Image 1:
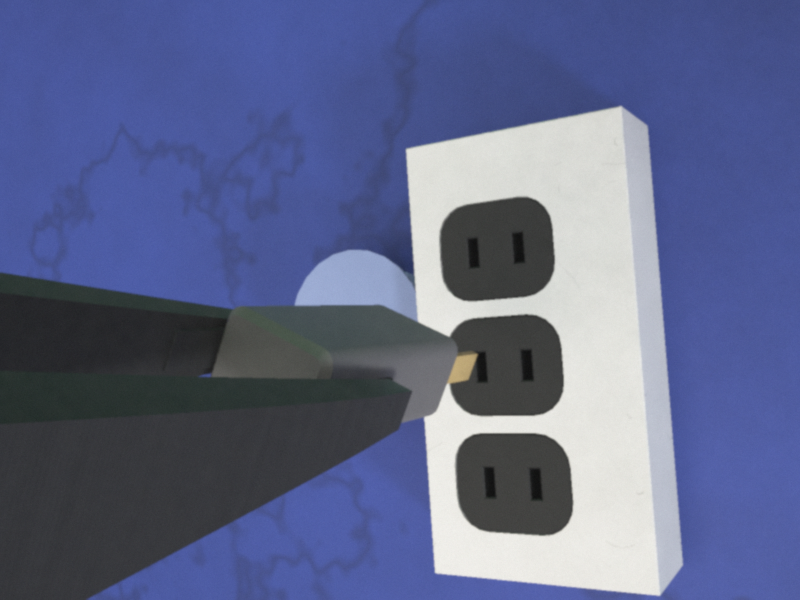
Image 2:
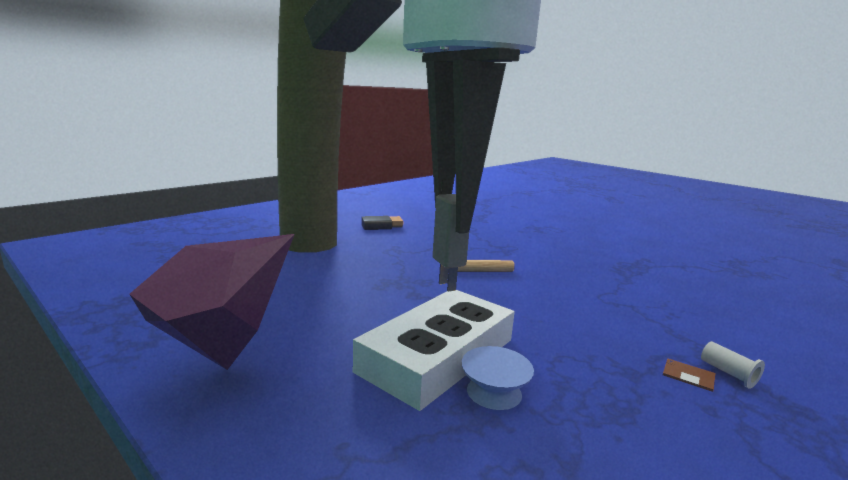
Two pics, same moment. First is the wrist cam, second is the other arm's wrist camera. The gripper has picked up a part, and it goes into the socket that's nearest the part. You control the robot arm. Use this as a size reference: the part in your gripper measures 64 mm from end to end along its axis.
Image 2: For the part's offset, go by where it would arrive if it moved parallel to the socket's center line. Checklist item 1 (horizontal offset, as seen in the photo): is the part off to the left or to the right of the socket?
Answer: Left

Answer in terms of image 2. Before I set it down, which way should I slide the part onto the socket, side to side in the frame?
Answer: Right

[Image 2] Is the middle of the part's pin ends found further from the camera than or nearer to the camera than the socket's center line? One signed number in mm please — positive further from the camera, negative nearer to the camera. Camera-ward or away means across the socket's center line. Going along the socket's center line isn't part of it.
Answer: -4.0

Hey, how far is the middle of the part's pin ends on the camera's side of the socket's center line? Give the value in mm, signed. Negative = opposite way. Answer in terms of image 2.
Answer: 4.0

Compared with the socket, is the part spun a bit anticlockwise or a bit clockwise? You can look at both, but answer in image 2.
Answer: clockwise

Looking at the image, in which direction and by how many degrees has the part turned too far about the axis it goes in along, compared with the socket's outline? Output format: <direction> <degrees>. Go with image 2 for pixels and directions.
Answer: clockwise 26

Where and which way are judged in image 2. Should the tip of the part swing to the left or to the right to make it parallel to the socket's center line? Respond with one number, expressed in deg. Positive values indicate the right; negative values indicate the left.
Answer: 0
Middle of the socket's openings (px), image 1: [503, 365]
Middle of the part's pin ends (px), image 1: [447, 353]
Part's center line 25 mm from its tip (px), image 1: [389, 360]
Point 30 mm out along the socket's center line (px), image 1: [450, 375]
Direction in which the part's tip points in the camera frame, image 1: [0.50, 0.00, 0.86]
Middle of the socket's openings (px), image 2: [448, 325]
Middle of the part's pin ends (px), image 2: [447, 287]
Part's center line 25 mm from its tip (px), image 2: [449, 253]
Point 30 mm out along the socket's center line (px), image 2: [451, 287]
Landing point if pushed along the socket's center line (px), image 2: [444, 327]
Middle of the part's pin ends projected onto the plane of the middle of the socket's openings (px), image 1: [502, 346]

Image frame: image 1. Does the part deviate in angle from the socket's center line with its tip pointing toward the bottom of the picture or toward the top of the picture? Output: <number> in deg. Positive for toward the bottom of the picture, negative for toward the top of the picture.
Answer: 0
